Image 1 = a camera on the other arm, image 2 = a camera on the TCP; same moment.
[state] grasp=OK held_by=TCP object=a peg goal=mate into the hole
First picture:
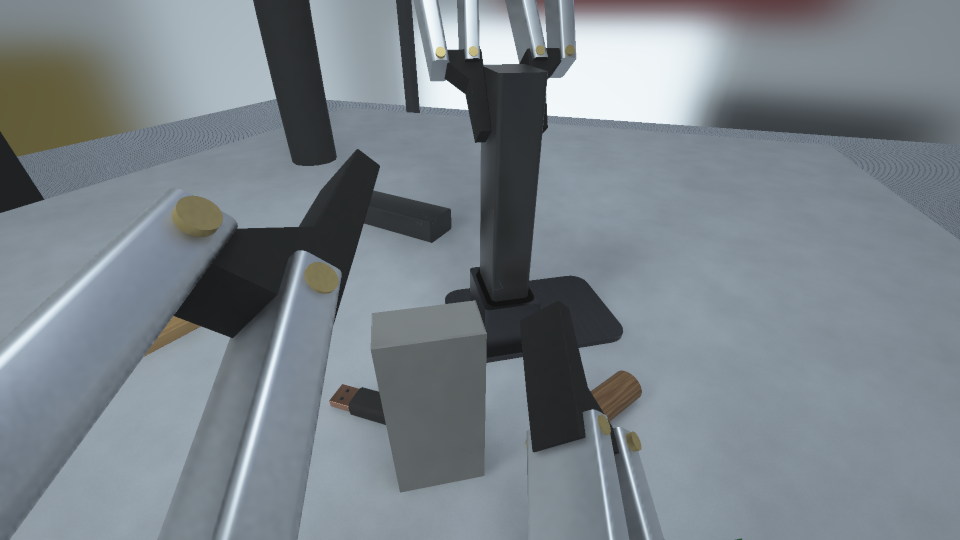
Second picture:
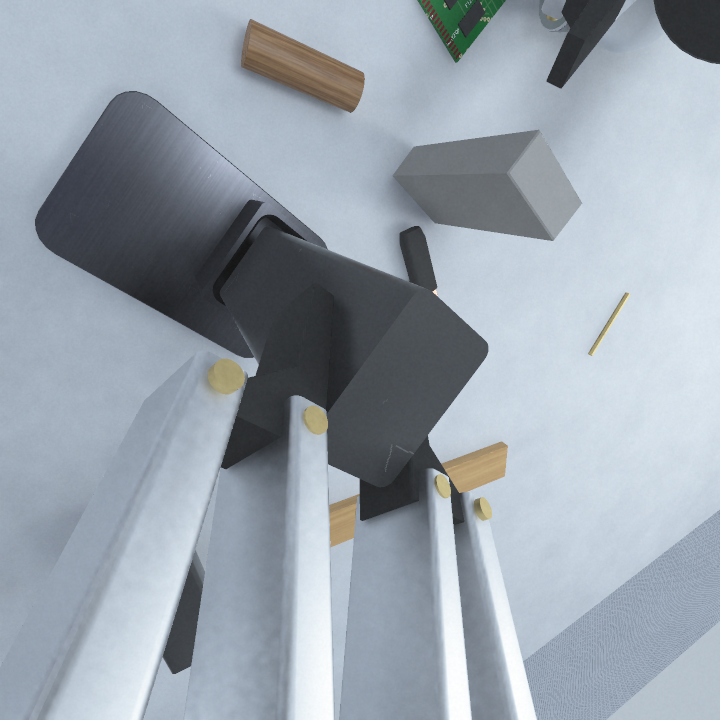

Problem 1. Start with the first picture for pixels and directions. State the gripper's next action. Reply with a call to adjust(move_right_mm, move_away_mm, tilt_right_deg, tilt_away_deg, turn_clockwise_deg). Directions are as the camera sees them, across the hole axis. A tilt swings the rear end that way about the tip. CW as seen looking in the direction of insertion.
adjust(0.4, -1.3, 0, 0, 0)
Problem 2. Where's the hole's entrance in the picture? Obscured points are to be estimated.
[503, 284]
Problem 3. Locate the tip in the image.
[502, 282]
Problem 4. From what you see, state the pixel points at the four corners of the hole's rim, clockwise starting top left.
[474, 269], [514, 265], [535, 300], [489, 306]
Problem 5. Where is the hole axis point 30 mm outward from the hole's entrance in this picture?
[505, 241]
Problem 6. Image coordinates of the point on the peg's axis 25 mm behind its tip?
[504, 247]
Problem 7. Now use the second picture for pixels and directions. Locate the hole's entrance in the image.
[266, 272]
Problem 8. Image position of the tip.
[264, 275]
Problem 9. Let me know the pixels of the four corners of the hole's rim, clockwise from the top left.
[267, 211], [318, 252], [265, 327], [210, 293]
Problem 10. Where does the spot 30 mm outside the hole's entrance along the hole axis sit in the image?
[284, 287]
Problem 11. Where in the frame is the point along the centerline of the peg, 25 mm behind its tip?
[278, 288]
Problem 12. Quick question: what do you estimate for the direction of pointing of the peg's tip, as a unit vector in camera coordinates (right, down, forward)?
[-0.41, -0.36, 0.84]
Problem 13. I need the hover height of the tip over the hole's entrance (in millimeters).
0
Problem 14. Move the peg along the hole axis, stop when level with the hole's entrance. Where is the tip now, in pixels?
[264, 275]
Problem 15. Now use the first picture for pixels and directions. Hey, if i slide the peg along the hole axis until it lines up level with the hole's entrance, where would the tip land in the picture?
[502, 283]
